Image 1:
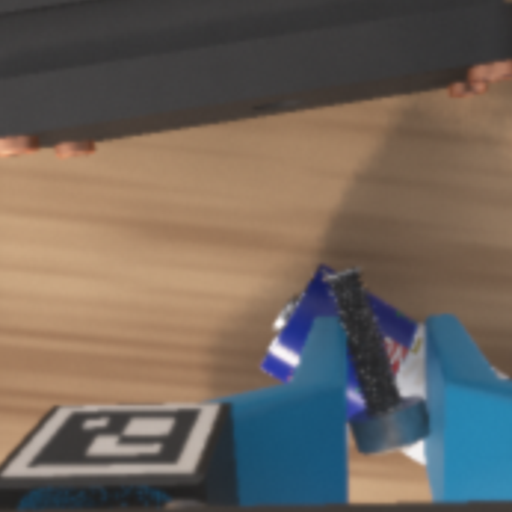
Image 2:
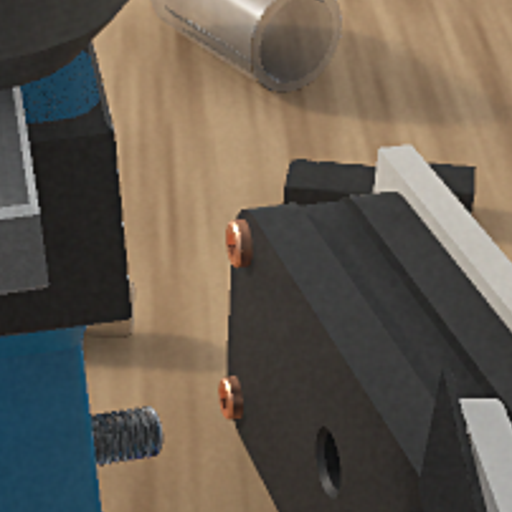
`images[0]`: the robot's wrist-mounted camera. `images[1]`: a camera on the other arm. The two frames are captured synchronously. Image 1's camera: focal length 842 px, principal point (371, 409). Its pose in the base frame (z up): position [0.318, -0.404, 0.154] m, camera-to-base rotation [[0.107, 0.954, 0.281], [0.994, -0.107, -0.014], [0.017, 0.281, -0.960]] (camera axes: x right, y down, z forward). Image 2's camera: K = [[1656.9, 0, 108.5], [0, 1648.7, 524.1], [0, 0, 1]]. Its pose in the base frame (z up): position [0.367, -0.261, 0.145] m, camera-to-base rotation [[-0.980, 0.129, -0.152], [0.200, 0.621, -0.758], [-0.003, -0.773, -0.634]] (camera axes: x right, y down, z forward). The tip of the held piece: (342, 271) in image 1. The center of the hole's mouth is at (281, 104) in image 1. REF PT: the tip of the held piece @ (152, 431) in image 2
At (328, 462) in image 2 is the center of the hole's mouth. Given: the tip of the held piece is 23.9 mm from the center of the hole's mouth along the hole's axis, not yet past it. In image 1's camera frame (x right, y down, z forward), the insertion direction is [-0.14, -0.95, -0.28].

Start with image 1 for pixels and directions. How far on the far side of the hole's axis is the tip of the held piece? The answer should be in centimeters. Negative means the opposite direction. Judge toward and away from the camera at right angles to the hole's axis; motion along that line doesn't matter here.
-1.32
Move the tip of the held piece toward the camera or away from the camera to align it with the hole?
away
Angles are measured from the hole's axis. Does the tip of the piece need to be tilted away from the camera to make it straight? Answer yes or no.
no
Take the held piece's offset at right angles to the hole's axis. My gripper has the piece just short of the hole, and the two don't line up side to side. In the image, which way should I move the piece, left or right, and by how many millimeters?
Left, 4.8 mm
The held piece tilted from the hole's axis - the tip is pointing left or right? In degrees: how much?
9° left
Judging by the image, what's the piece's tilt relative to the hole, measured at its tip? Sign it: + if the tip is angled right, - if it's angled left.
-9°
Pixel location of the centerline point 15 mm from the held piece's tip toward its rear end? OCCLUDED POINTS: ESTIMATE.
(374, 372)
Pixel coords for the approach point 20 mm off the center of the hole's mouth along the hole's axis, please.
(304, 241)
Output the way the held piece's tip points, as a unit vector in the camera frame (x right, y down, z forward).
[-0.30, -0.94, -0.17]
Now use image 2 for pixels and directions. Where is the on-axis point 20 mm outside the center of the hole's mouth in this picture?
(170, 486)
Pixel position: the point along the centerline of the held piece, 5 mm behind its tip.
(112, 437)
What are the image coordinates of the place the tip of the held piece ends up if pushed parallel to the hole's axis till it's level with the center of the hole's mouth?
(353, 401)
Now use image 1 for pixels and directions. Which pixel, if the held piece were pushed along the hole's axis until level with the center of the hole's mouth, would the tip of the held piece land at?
(314, 91)
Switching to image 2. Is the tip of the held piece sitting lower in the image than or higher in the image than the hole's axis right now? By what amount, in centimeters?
0.67 cm higher
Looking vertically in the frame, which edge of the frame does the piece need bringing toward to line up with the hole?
The bottom edge
